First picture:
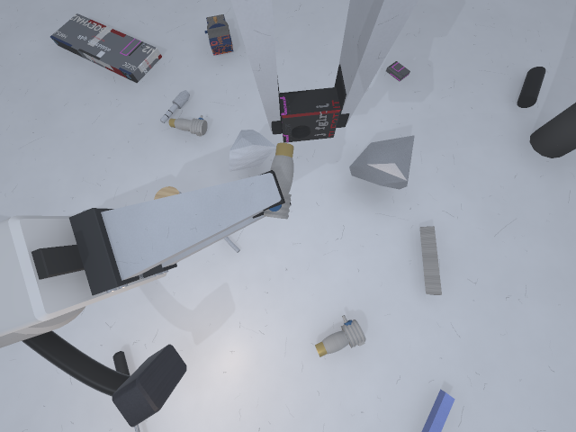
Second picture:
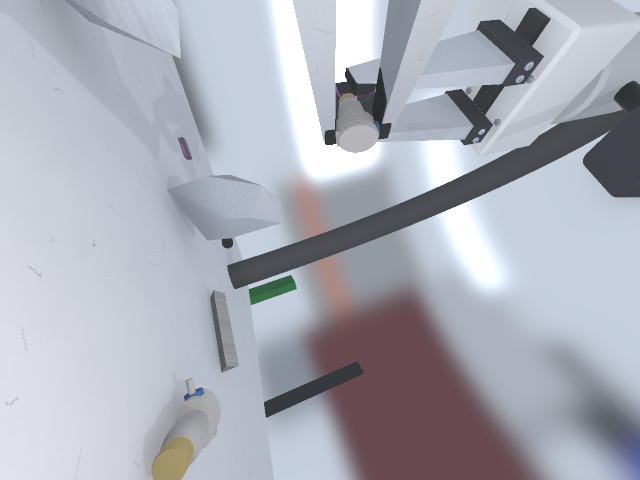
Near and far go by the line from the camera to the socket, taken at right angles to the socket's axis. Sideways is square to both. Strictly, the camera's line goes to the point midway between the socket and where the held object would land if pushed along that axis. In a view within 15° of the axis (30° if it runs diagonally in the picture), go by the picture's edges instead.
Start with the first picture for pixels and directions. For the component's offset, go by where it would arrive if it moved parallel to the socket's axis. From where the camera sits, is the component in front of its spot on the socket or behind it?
behind
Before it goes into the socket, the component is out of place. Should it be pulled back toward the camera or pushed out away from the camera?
Pulled back
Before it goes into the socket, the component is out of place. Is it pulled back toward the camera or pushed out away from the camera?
Pushed out
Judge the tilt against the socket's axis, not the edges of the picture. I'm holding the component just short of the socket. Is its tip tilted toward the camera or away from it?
Toward the camera.
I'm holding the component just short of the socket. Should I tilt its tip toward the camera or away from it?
Away from the camera.
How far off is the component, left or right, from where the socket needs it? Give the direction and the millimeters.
10 mm left
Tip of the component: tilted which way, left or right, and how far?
14.9° to the right
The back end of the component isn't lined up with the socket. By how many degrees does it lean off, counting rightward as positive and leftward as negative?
-14.9°
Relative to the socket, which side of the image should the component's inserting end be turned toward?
Left
